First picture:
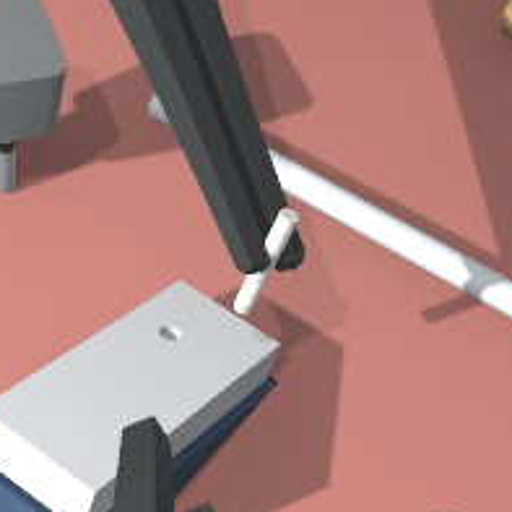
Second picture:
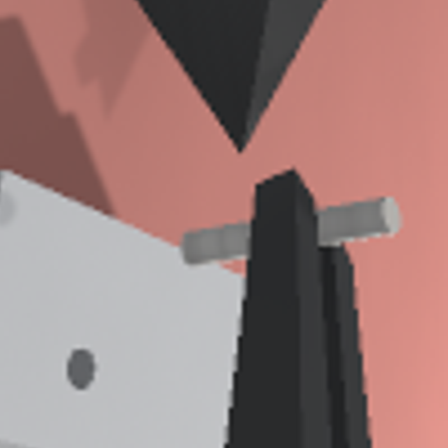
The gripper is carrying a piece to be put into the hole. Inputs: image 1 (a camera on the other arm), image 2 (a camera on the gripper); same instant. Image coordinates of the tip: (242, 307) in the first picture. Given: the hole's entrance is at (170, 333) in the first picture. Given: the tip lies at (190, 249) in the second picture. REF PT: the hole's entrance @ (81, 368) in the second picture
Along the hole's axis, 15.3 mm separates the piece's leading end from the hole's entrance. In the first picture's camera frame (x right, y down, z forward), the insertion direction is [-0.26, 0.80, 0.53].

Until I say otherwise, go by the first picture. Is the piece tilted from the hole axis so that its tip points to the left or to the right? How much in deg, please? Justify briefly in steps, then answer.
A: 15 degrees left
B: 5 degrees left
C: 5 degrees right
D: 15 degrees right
Tip at (242, 307)
20 mm back along its center line: (277, 239)
If it were straight, that would be at (270, 231)
The difference has a component of 8.4 px to the right
At about 4.88 px/mm, that's 8.4 / 4.88 = 1.7 mm
Its rear end leans asin(1.7 / 20) = 5° that way, so its tip points to the left
So: B
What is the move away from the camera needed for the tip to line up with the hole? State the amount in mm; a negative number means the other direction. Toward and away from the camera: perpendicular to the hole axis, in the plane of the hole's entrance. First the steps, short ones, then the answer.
The first picture: tip at (242, 307), hole at (170, 333)
The second picture: tip at (190, 249), hole at (81, 368)
Let g be the gap along the axis, d the offset away from the first picture's camera, and s the offset to the right in the first picture
s ≈ 13.0 mm
In the first picture it looks 10.1 mm out along the axis: 0.81 g + 0.59 d - 0.02 s = 10.1
In the second picture it looks 12.2 mm out along the axis: 0.75 g - 0.65 d - 0.11 s = 12.2
Solving: g = 15.2 mm, d = -3.4 mm
So: +3.4
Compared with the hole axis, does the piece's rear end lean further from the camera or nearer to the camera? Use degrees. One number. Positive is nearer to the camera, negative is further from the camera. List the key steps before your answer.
If it were straight, the piece would be seen about 56° from end-on
It's seen about 51° from end-on
Its rear end leans 56 - 51 = 5° nearer to the camera, so its tip points further from the camera
So: +5
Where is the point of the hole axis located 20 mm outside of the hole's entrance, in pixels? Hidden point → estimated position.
(194, 261)
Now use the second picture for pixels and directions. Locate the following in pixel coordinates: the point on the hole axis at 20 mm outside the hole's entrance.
(215, 367)
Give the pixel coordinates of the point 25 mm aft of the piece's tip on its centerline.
(378, 217)
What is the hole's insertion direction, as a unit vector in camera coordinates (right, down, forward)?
[-0.83, 0.15, 0.53]
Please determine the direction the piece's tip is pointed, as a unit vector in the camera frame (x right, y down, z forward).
[-0.87, 0.23, 0.44]
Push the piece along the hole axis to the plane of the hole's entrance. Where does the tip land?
(90, 254)
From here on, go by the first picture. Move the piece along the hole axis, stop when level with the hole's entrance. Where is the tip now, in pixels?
(222, 361)
